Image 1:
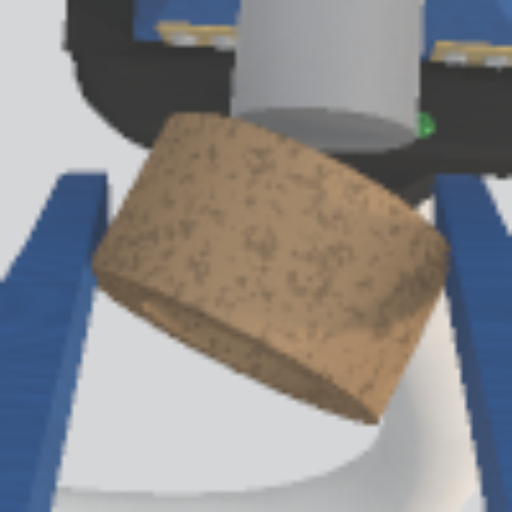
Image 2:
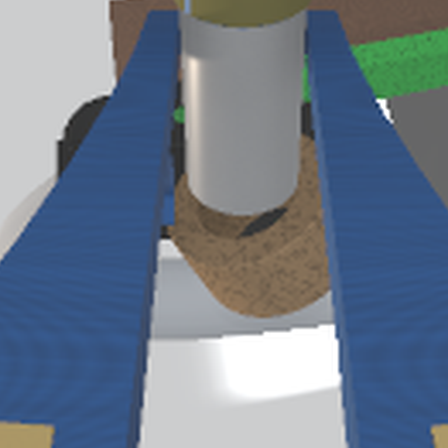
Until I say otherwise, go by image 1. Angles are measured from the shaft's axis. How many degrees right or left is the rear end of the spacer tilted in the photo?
22° left.
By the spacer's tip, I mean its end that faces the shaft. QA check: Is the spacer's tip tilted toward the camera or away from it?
The tip is tilted 5° away from the camera.
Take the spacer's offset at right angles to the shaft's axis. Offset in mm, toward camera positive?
3.2 mm
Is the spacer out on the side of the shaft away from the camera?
No
